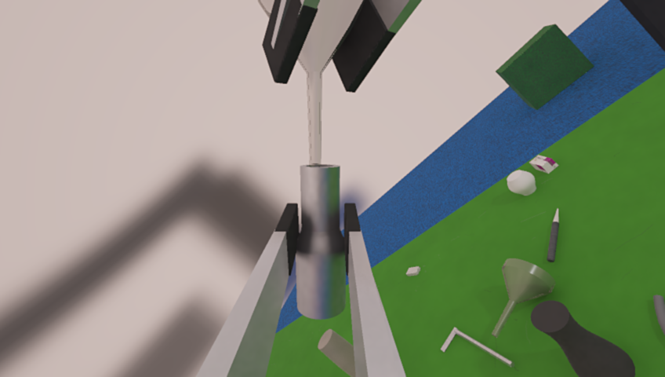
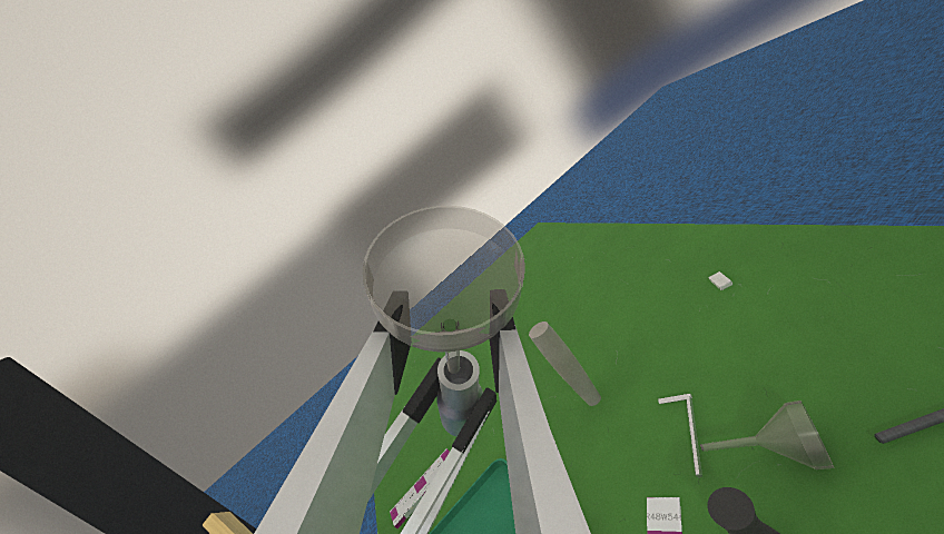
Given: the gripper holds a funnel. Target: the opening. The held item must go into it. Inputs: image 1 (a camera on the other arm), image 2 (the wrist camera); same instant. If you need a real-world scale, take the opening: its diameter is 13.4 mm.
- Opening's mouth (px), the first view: [320, 165]
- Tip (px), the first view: [315, 165]
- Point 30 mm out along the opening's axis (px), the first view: [319, 98]
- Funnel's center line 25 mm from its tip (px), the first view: [314, 109]
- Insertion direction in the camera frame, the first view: [0.00, 0.98, 0.19]
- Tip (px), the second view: [453, 367]
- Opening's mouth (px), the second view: [458, 369]
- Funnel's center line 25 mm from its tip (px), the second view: [451, 343]
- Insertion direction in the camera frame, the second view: [-0.01, 0.58, 0.81]
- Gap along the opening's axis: 0.2 mm
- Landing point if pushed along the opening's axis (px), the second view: [453, 367]
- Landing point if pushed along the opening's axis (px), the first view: [315, 165]
